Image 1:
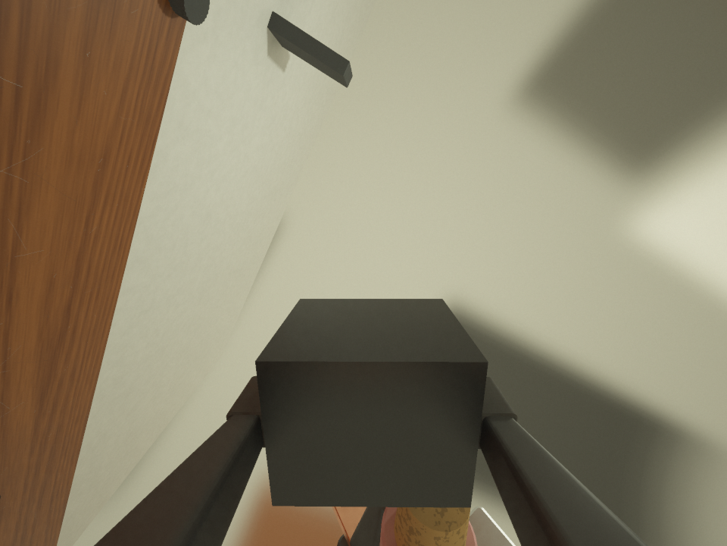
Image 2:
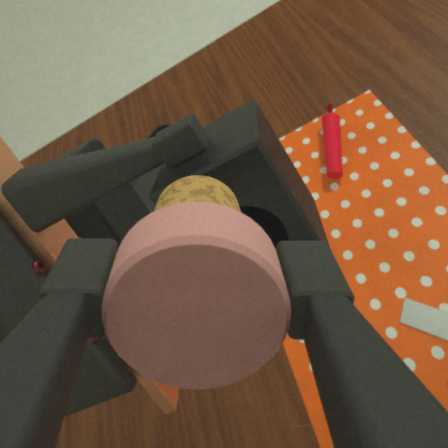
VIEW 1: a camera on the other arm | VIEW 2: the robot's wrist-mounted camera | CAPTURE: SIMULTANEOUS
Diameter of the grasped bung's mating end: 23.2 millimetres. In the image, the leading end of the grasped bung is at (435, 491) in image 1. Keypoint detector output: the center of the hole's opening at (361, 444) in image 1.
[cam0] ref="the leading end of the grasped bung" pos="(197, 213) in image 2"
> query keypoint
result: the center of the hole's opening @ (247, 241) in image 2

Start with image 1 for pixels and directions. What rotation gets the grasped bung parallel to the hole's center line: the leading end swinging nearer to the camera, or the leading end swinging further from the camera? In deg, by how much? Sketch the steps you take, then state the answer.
Leading end at (435, 491)
20 mm back along its center line: (428, 530)
If it were straight, that would be at (432, 537)
The difference has a component of 5.9 px further from the camera
At about 3.41 px/mm, that's 5.9 / 3.41 = 1.7 mm
Its back end leans asin(1.7 / 20) = 5° that way, so its leading end points nearer to the camera
So: further, 5°
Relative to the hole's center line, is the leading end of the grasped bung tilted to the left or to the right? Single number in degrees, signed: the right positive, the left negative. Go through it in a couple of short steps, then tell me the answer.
Leading end at (435, 491)
20 mm back along its center line: (428, 530)
If it were straight, that would be at (432, 537)
The difference has a component of 3.1 px to the left
At about 3.05 px/mm, that's 3.1 / 3.05 = 1.0 mm
Its back end leans asin(1.0 / 20) = 3° that way, so its leading end points to the right
So: +3
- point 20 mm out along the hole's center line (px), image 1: (362, 494)
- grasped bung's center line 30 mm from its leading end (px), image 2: (196, 307)
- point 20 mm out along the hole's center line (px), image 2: (249, 290)
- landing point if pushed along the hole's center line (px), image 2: (203, 181)
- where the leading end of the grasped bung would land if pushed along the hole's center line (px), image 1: (439, 448)
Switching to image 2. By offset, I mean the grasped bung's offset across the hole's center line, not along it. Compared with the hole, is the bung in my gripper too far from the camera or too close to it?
It's too close to the camera.
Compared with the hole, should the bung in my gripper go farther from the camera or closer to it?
It should go farther from the camera.
